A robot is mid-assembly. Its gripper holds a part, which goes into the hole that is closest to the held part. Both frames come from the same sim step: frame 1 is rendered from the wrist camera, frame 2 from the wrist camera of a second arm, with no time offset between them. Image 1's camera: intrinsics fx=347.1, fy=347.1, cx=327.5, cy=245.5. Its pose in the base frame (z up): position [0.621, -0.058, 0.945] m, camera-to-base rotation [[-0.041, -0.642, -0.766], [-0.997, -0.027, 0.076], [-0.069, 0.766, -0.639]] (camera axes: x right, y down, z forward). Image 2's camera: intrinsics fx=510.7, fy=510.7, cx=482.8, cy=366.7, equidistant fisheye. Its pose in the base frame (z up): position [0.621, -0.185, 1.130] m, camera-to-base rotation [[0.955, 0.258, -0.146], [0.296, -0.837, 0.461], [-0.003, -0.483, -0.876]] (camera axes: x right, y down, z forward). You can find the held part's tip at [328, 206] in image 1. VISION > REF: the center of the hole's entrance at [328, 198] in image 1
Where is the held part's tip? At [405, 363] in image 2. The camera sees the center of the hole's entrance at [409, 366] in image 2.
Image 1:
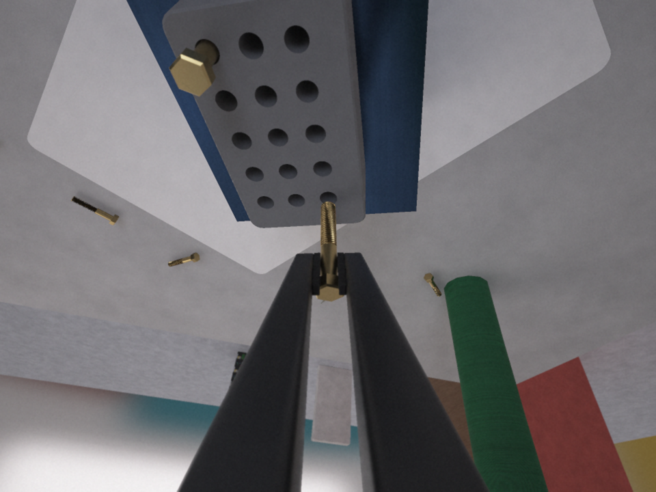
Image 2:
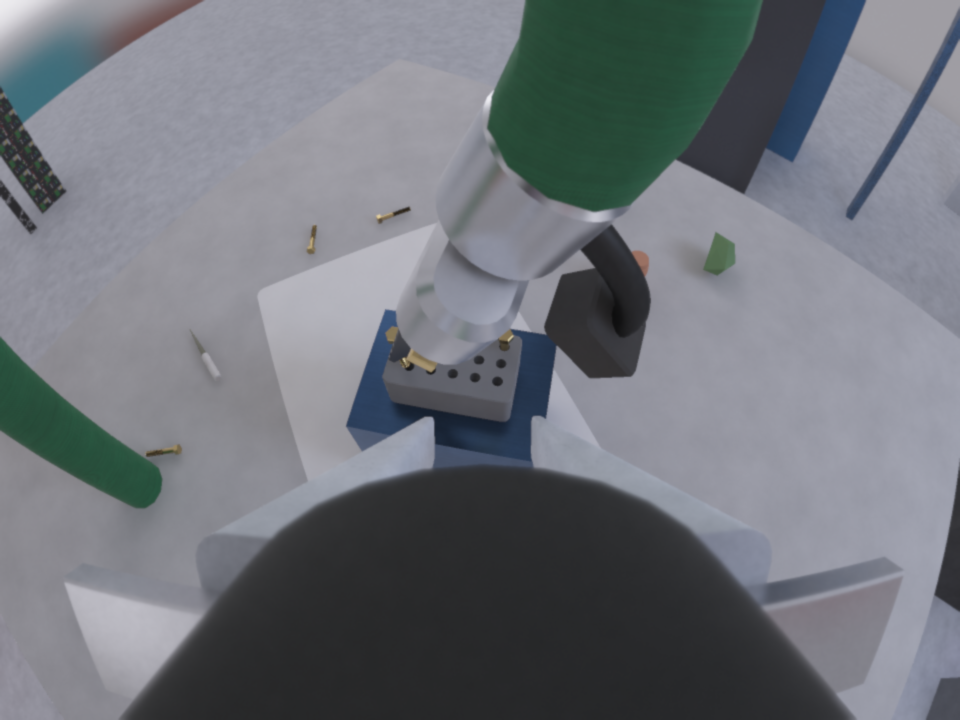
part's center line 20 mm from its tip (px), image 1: [328, 244]
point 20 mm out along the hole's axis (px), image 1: [324, 235]
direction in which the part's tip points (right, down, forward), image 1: [-0.01, -0.77, 0.64]
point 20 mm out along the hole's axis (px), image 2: [405, 350]
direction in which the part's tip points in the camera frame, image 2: [0.03, 0.42, 0.91]
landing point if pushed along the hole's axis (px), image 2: [405, 365]
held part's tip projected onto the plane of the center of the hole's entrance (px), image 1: [328, 202]

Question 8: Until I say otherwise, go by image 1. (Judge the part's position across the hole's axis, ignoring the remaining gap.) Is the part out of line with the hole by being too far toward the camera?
No

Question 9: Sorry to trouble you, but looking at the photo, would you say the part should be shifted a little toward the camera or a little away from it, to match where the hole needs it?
toward

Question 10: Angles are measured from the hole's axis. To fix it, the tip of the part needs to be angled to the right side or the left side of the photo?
It needs to be angled to the right side.
